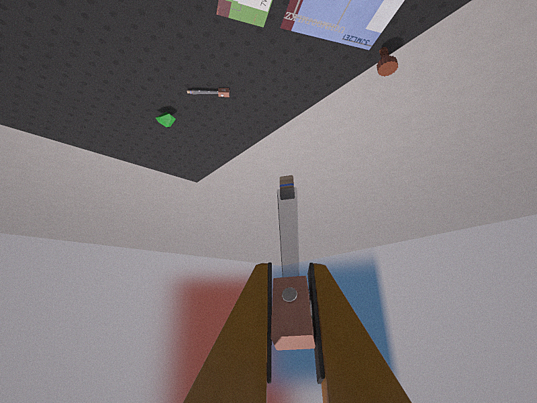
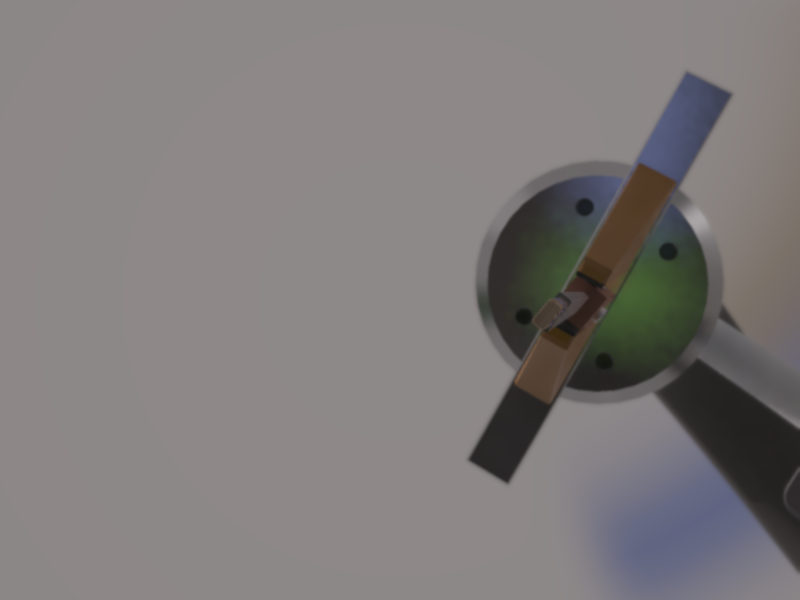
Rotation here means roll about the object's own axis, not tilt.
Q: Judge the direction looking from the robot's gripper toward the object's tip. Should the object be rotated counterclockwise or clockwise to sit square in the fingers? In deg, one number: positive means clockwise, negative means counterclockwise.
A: 10
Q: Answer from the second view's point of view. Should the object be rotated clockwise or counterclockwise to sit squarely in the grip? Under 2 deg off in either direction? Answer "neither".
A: counterclockwise
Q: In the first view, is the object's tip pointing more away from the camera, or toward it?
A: away
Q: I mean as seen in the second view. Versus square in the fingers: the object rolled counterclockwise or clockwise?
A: clockwise
